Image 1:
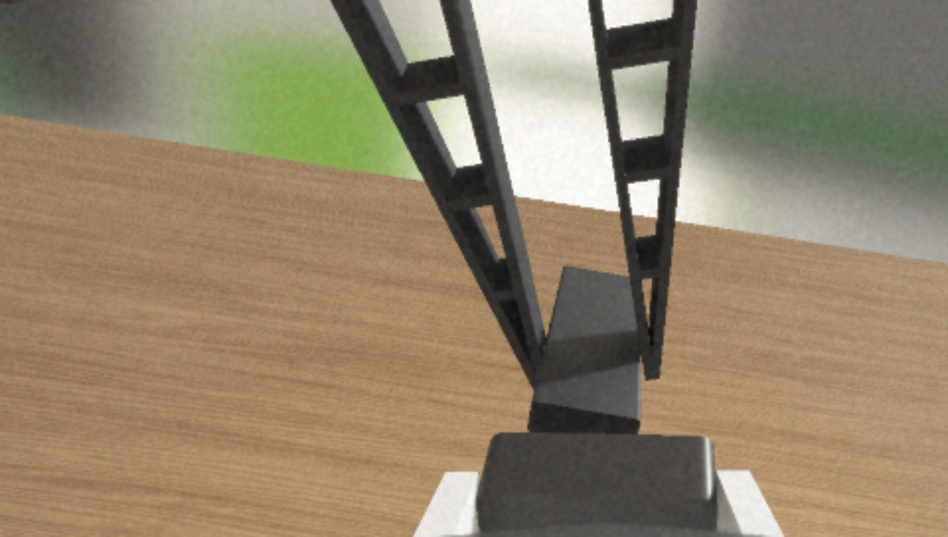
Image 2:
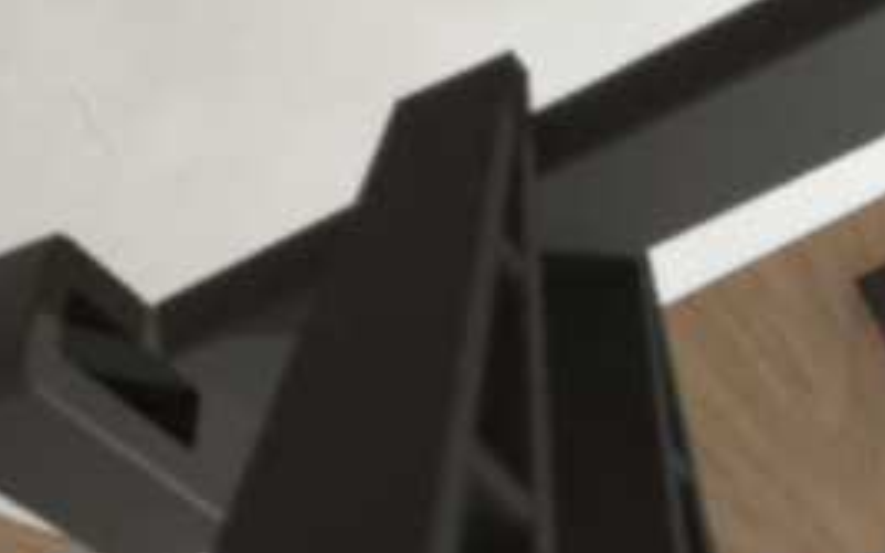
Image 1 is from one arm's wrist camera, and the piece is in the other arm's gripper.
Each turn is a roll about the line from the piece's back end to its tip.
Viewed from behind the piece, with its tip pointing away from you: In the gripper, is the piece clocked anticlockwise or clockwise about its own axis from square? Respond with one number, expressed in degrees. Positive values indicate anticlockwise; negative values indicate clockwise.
19
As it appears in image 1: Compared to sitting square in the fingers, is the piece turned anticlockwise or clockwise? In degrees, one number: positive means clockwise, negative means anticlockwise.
19
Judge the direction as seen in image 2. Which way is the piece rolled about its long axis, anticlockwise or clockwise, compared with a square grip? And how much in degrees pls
anticlockwise, 19°
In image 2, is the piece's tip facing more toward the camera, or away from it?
away
